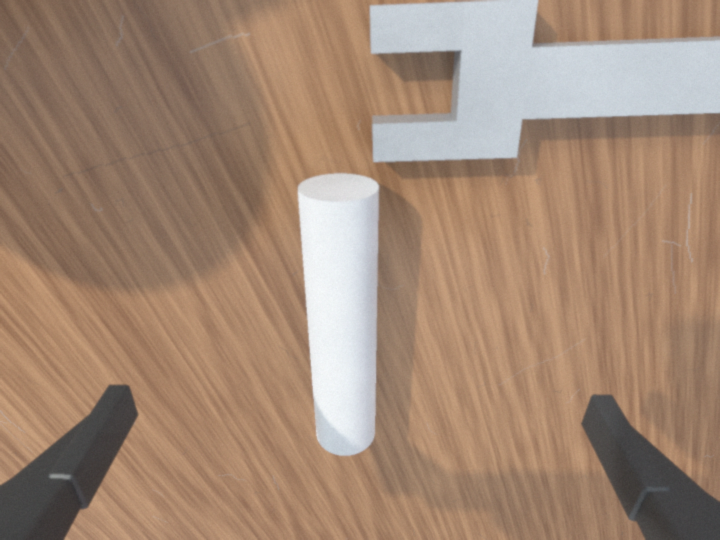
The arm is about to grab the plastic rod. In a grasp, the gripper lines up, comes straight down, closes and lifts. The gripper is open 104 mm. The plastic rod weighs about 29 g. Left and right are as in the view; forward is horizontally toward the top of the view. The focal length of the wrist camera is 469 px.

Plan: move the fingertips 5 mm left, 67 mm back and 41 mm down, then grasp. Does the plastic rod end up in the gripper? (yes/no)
no

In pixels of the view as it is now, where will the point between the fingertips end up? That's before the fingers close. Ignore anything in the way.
(349, 450)

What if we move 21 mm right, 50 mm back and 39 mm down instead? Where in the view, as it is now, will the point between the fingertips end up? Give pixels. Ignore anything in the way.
(419, 424)

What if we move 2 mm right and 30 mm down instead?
(368, 325)

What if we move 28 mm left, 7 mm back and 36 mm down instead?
(270, 330)

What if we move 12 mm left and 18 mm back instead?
(310, 455)
